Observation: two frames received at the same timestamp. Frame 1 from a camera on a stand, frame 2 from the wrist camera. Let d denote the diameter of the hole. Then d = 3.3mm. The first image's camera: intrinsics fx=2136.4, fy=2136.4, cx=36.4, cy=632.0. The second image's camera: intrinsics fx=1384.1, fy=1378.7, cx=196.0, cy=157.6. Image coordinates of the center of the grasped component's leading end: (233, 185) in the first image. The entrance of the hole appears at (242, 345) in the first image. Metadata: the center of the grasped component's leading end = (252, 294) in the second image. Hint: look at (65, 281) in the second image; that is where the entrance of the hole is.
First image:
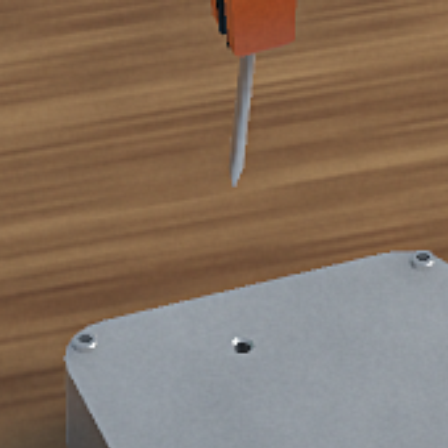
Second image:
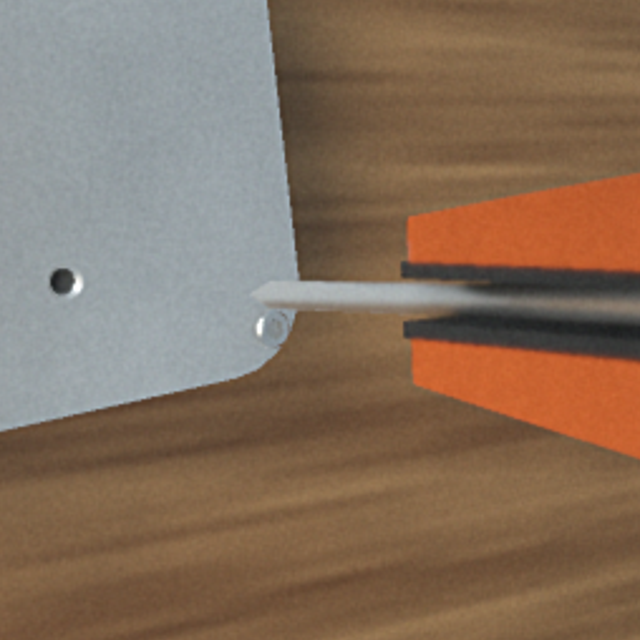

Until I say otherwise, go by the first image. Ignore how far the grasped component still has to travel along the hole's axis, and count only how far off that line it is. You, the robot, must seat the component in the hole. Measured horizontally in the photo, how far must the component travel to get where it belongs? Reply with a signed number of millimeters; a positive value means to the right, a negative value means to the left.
+3 mm

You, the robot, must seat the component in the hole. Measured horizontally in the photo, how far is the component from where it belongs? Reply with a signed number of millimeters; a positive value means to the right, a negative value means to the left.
-3 mm

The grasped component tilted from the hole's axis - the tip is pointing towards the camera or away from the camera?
away

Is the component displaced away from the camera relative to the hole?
No

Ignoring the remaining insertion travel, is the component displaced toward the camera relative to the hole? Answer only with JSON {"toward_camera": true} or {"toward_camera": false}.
{"toward_camera": true}

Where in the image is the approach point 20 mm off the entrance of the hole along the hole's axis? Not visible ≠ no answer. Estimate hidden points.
(247, 261)

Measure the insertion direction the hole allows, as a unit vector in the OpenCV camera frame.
[0.02, 0.67, 0.74]

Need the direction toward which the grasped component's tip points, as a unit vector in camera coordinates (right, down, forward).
[-0.02, 0.65, 0.76]

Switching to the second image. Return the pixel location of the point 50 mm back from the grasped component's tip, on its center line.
(624, 304)

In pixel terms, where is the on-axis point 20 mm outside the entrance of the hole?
(140, 289)

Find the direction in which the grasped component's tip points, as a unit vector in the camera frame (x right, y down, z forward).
[-0.46, 0.07, 0.88]

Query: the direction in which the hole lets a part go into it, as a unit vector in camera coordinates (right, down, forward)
[-0.49, 0.03, 0.87]

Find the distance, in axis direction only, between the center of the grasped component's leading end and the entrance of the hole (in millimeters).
38 mm

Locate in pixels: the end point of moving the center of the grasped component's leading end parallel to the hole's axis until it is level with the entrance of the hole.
(90, 278)

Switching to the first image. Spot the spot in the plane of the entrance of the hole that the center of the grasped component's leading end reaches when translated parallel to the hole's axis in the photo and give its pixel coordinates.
(225, 349)
